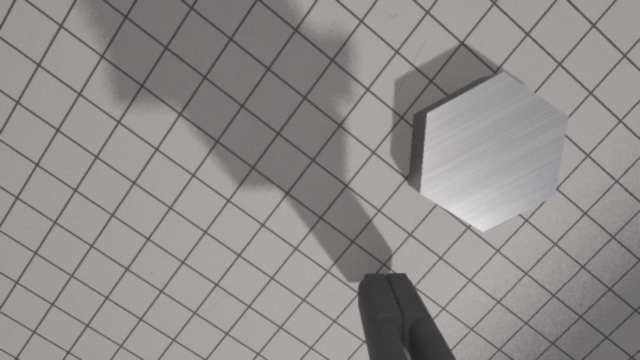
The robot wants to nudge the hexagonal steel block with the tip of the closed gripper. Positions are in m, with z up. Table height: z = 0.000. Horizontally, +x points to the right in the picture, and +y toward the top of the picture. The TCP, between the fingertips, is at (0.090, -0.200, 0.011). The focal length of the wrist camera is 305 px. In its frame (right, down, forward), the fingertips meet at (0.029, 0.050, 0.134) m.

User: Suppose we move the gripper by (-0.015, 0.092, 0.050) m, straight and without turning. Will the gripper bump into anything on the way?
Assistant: No.

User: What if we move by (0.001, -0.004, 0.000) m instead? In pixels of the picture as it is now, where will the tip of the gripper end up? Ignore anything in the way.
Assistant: (386, 302)

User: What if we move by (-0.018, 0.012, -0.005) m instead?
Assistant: (344, 263)
